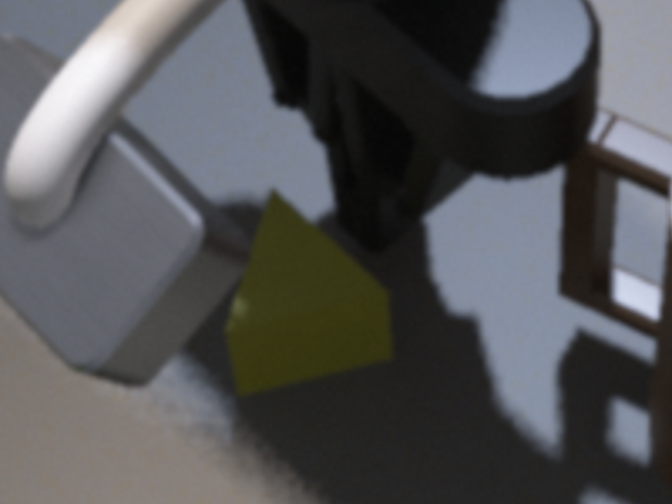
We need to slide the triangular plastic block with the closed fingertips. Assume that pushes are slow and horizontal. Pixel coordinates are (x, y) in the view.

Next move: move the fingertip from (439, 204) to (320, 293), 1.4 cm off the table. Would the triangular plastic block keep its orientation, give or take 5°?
Yes

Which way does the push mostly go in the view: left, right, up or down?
left
